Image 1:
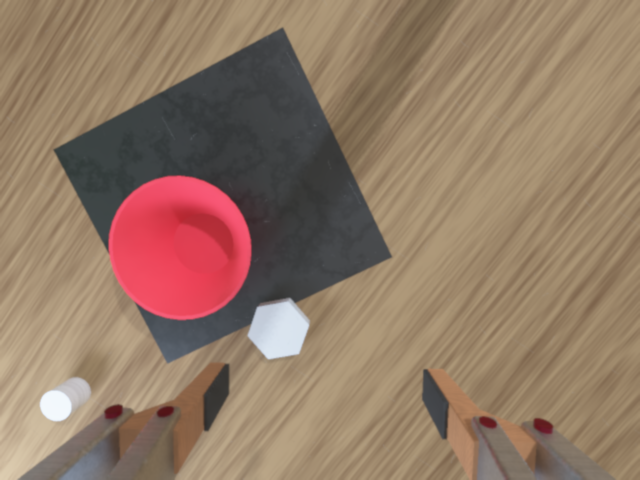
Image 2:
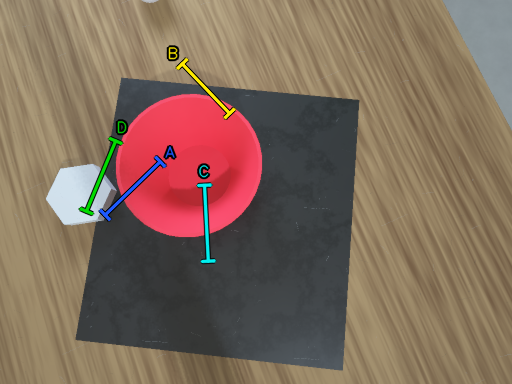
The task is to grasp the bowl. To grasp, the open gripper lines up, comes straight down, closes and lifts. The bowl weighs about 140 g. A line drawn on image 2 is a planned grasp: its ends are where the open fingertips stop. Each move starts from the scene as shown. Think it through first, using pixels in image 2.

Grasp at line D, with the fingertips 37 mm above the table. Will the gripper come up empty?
Open fingertips: (86, 211) and (115, 140)
Way in: clear.
Between the pads: nothing. They close 11 mm to the side of it.
Answer: Yes

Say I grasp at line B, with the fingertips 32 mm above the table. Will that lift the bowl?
Open fingertips: (182, 63) and (229, 113)
Way in: a finger hits the bowl at (223, 105).
Answer: No.
